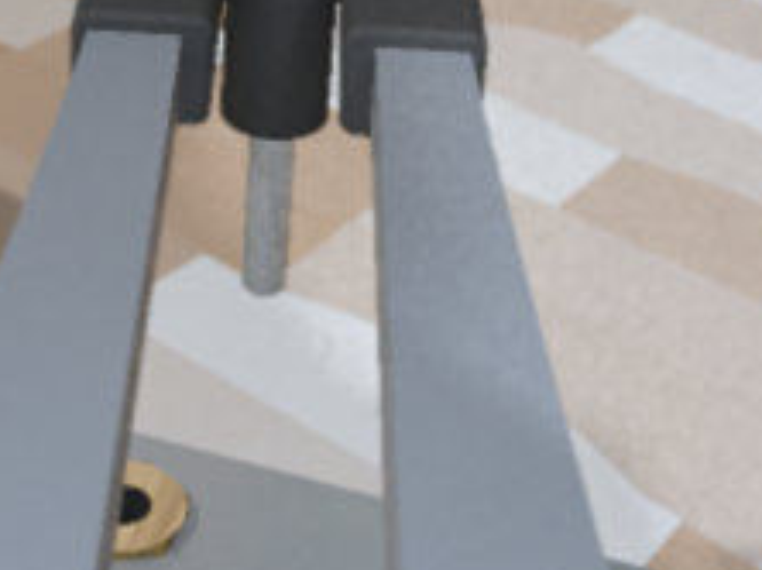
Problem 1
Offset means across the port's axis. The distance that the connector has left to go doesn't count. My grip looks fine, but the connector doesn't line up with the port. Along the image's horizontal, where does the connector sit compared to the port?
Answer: To the right of it.
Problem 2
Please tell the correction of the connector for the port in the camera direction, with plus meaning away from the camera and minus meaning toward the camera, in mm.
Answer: -17.4 mm
